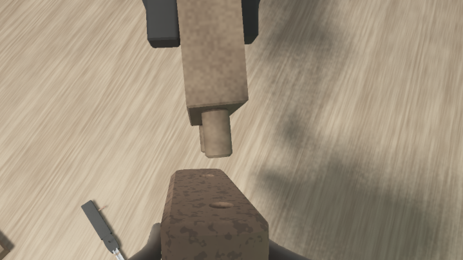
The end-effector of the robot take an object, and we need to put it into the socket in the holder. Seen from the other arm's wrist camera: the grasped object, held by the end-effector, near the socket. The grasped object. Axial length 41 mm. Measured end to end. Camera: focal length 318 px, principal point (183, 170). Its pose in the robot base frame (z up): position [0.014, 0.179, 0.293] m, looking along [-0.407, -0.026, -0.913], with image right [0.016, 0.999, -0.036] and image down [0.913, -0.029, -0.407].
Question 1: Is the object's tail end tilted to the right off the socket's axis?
No

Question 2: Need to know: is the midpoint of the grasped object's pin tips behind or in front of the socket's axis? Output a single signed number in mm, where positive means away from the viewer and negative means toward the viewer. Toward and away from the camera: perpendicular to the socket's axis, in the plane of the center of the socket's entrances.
-10.2

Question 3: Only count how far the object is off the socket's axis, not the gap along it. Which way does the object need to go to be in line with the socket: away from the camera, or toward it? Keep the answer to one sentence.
It needs to go away from the camera.

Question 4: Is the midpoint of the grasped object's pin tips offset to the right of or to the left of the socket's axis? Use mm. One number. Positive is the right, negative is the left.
+0.3

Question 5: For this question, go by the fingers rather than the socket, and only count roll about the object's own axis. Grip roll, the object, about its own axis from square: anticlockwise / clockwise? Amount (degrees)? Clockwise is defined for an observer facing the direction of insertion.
0°

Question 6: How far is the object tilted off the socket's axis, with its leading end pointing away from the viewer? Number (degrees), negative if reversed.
-4

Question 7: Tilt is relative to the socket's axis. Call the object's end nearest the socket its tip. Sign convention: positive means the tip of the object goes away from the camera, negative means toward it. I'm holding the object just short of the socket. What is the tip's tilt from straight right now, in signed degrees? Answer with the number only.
-4

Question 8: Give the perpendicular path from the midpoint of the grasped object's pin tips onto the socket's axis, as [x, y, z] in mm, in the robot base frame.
[-5.5, 0.4, -8.6]

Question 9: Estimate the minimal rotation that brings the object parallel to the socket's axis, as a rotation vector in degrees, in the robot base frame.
[-2, 4, -3]

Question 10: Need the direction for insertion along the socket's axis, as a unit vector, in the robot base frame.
[0.84, 0.00, -0.54]
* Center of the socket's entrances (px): (212, 187)
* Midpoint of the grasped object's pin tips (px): (213, 154)
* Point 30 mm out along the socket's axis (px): (210, 88)
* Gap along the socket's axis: 11.4 mm
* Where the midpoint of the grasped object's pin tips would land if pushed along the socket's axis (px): (213, 194)
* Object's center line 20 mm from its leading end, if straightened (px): (211, 78)
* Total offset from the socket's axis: 10.2 mm
